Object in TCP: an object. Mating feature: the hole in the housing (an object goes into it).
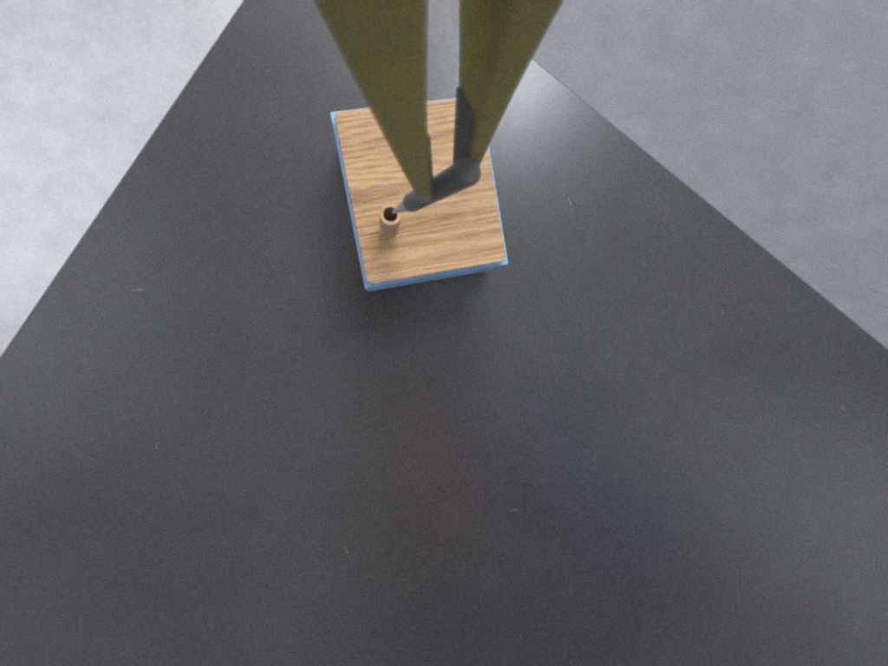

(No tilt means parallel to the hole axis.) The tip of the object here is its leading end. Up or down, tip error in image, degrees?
Up 5°
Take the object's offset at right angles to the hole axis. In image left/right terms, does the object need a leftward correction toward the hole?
Yes
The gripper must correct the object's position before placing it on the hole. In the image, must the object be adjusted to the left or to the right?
To the left
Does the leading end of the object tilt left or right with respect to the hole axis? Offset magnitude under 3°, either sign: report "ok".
left
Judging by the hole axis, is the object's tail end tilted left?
no
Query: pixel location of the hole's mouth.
(390, 214)
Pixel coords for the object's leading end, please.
(393, 212)
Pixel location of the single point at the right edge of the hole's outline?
(397, 214)
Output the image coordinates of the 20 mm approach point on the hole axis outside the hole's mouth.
(391, 204)
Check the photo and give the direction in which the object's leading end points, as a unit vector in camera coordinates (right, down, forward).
[-0.34, -0.15, 0.93]
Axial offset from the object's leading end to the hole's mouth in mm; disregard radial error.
Hard to tell when looking along the axis: about 0 to 13 mm. A side view would settle it.
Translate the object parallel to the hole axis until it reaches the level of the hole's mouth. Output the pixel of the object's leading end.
(393, 213)
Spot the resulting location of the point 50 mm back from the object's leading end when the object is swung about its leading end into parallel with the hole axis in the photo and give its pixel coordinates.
(397, 180)
